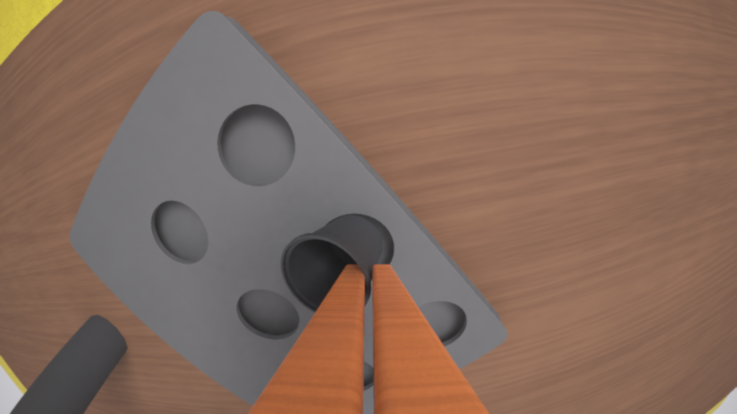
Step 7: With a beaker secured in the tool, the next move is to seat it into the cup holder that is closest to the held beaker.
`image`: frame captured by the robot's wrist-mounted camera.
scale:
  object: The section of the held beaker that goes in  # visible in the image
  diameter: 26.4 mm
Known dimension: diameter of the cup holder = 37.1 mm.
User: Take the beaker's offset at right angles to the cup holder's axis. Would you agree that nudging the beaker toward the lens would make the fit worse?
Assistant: Yes
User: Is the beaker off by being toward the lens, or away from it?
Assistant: Toward the lens, 6.6 mm.
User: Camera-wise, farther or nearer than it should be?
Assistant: Nearer
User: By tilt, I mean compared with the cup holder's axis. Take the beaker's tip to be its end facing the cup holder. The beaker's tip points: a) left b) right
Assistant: b
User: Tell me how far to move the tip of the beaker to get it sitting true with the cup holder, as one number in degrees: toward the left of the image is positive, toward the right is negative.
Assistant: 19.7°
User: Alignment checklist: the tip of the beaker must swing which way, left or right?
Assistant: left
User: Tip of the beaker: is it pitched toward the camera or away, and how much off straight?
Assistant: Toward, 2.8°
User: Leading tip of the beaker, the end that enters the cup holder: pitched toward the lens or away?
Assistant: Toward the lens
